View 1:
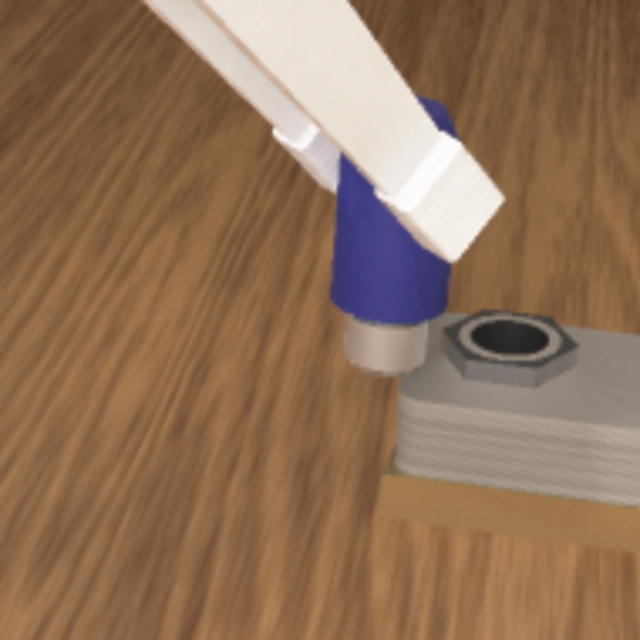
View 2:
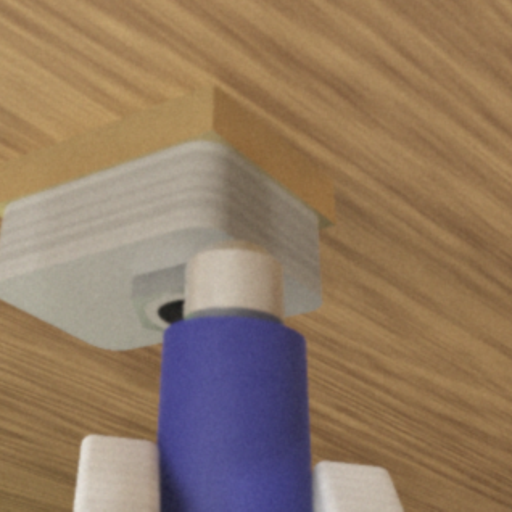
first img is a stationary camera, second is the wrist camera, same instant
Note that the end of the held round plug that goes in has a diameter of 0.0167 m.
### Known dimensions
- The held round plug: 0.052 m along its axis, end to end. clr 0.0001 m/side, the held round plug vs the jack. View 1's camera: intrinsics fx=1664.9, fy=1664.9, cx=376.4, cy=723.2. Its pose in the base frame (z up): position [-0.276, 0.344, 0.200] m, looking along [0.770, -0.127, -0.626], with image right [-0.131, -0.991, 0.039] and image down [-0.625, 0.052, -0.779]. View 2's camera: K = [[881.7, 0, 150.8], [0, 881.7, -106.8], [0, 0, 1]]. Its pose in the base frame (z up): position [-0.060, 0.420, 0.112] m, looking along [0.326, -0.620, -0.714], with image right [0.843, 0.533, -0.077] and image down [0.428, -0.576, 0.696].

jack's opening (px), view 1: (509, 337)
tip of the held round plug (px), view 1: (383, 365)
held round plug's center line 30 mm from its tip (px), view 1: (395, 220)
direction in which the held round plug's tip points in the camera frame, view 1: [-0.08, 0.80, 0.59]
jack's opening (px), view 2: (199, 315)
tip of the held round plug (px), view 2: (234, 253)
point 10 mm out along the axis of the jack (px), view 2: (197, 369)
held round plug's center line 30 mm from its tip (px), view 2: (233, 453)
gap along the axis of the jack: 0.5 mm
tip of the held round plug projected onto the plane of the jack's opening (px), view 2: (234, 250)
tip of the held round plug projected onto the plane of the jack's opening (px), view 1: (382, 367)
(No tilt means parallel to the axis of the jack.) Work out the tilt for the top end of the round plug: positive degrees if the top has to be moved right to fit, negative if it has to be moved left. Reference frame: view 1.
-2°
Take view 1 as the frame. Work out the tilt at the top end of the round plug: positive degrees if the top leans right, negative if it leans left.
+2°
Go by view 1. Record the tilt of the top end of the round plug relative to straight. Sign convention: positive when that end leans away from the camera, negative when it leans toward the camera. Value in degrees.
3°
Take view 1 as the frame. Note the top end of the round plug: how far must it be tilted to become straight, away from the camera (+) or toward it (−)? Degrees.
-3°
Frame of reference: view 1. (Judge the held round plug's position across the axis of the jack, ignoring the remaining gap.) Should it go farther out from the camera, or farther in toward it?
Farther out from the camera, 17.6 mm.
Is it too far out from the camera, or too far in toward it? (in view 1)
Too far in toward the camera, 17.6 mm.
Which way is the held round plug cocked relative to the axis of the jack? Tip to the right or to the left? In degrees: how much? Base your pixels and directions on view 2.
0 degrees
